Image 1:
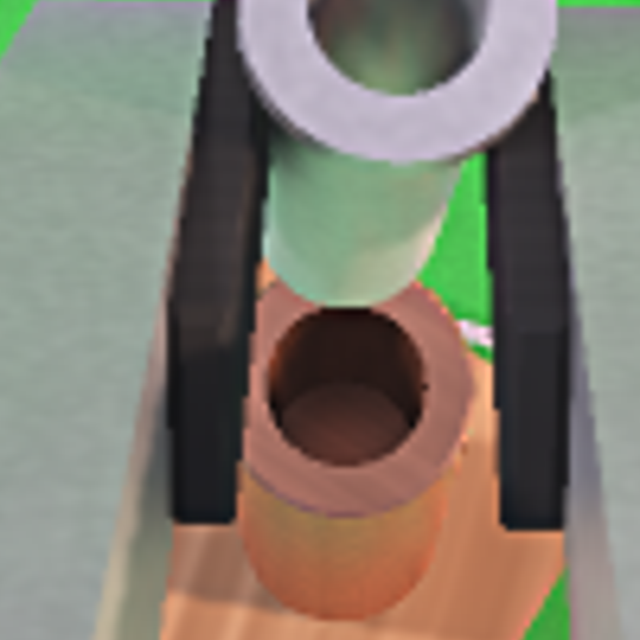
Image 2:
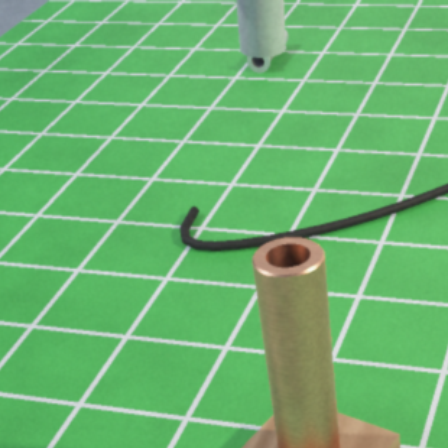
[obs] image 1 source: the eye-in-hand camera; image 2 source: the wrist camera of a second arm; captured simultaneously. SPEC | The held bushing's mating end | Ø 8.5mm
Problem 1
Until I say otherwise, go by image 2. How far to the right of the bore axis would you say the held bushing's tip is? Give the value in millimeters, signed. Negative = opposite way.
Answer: -0.4

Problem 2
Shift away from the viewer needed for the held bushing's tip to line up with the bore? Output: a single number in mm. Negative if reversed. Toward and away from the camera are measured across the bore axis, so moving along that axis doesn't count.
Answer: 0.3

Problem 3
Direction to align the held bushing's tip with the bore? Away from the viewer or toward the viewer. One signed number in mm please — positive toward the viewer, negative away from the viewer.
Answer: -0.3

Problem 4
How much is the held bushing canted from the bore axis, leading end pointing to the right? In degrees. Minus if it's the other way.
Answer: -3

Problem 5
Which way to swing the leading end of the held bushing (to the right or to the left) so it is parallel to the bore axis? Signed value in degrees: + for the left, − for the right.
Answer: -3
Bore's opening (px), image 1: (346, 384)
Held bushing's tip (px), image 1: (345, 217)
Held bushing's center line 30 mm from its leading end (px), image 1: (392, 33)
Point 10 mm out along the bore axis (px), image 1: (347, 353)
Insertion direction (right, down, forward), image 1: [0.00, 0.38, 0.92]
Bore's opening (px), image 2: (288, 255)
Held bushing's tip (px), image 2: (262, 48)
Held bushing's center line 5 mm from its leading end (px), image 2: (261, 21)
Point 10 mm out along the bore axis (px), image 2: (283, 214)
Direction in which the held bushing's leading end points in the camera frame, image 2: [0.03, 0.74, 0.67]
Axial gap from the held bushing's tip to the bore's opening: 44.8 mm
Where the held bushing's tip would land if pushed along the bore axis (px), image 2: (286, 256)
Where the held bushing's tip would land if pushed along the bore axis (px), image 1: (339, 390)
